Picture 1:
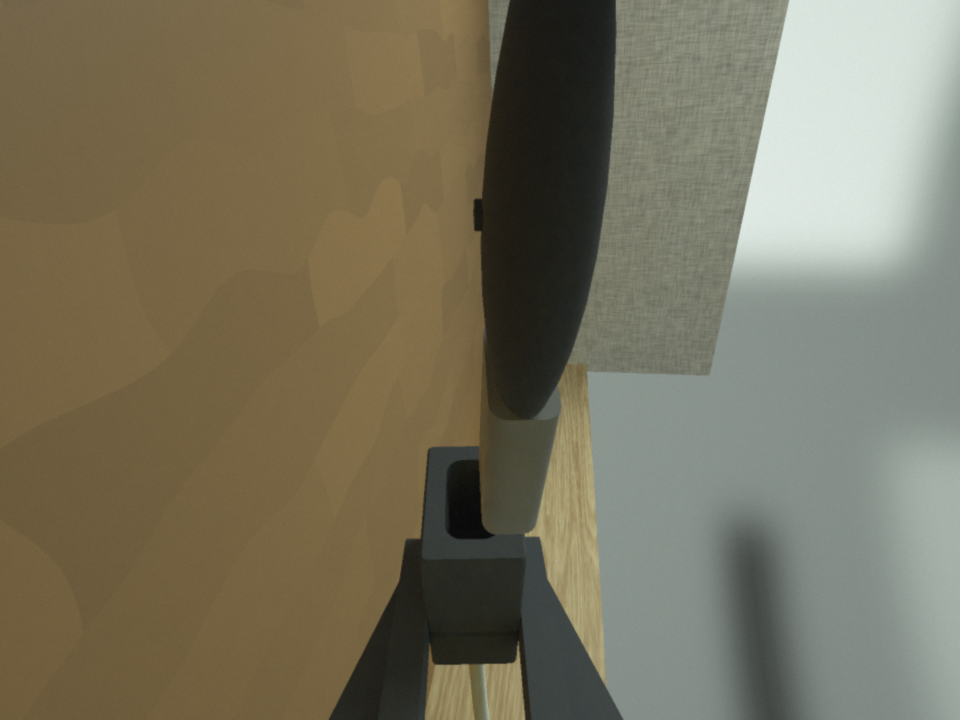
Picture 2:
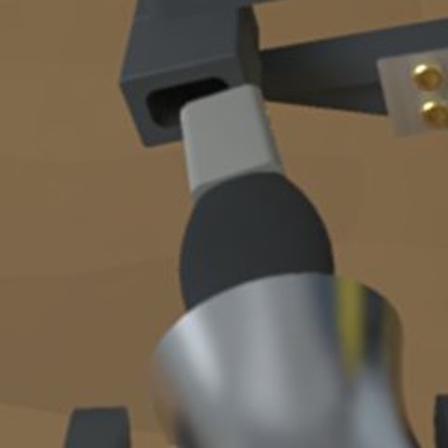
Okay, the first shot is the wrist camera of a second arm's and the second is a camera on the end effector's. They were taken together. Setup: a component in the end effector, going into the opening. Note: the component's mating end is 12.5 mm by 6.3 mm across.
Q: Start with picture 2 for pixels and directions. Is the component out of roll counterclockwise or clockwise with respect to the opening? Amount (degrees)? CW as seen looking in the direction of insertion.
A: 1° counterclockwise
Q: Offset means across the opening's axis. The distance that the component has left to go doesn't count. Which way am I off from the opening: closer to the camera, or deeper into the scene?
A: Closer to the camera.
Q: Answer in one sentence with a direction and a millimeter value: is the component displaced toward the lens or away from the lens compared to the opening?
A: It is displaced 6.3 mm toward the lens.
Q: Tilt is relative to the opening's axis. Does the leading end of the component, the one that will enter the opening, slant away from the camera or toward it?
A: away
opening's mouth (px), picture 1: [472, 496]
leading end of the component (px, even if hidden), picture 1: [506, 487]
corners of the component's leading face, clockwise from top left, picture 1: [479, 447], [525, 446], [536, 533], [483, 534]
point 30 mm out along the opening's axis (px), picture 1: [470, 323]
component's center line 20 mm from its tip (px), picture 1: [518, 376]
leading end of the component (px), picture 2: [223, 110]
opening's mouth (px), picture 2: [190, 102]
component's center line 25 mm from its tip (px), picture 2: [243, 208]
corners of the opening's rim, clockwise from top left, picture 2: [141, 92], [225, 73], [237, 112], [156, 130]
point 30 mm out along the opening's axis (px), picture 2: [177, 222]
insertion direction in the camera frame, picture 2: [-0.04, -0.52, 0.85]
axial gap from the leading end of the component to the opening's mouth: 10.9 mm
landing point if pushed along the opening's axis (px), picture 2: [225, 72]
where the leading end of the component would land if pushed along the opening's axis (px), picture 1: [503, 539]
